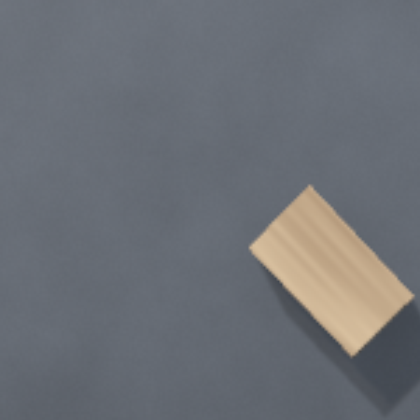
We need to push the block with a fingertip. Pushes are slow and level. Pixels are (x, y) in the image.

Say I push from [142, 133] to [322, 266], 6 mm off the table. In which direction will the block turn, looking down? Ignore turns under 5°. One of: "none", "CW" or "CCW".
none
